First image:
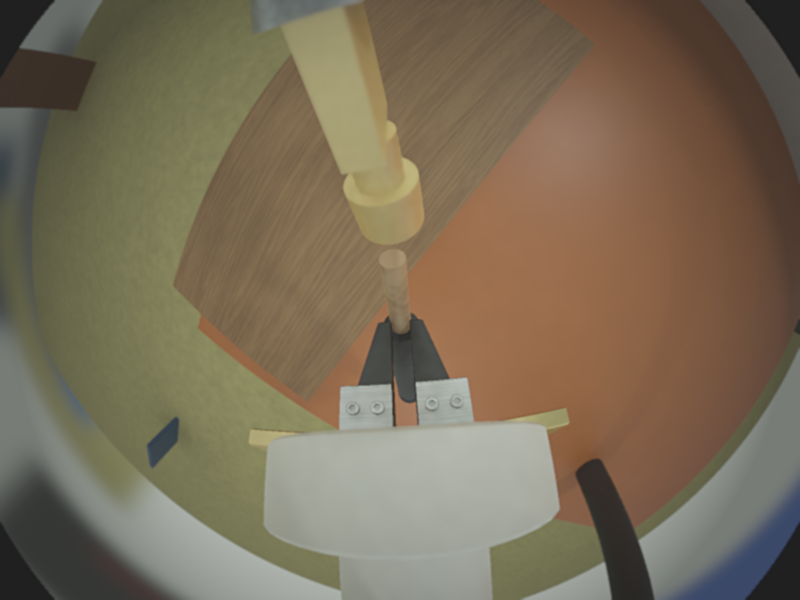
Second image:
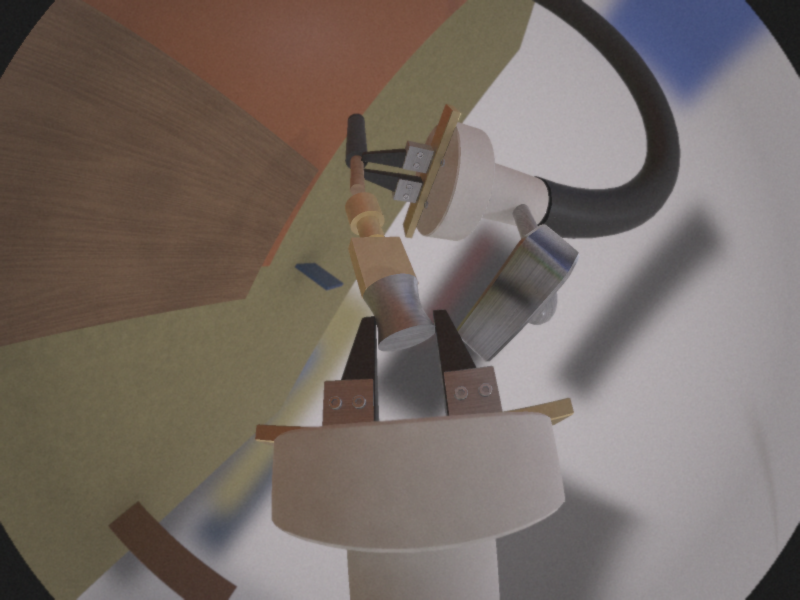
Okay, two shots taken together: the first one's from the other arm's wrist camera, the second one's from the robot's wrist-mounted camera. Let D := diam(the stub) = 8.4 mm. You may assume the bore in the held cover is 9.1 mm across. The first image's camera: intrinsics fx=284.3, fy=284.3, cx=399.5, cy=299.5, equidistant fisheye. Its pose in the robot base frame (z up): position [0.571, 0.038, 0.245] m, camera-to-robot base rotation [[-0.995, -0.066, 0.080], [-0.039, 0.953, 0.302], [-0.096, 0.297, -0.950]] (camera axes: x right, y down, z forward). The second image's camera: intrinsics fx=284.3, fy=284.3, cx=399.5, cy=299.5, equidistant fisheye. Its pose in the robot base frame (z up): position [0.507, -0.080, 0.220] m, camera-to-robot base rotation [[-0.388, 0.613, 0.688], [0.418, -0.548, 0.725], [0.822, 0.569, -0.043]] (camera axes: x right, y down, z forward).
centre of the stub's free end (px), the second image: [357, 190]
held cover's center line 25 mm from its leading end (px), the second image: [373, 239]
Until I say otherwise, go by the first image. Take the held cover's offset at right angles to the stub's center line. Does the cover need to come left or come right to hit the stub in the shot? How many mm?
Left, 1 mm
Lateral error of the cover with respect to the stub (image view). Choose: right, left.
Right
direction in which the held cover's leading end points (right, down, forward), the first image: [0.15, 0.40, 0.90]
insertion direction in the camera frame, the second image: [-0.13, -0.81, 0.58]
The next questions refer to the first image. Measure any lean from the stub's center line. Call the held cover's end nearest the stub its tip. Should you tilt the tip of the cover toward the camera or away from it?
toward
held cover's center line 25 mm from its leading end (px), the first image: [369, 140]
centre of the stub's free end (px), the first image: [392, 258]
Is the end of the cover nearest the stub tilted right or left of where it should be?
right
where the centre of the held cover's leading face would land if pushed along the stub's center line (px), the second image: [360, 188]
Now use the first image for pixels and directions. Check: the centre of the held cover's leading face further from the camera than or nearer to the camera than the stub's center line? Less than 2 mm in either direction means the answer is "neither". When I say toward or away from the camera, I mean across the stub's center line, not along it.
neither
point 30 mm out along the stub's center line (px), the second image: [358, 222]
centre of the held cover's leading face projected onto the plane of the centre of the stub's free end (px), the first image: [396, 261]
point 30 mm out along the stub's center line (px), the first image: [380, 169]
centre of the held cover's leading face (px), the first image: [391, 218]
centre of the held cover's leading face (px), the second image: [361, 204]
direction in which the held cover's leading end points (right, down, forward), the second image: [-0.31, -0.85, 0.43]
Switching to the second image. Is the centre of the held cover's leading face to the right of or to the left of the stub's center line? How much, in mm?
2 mm right
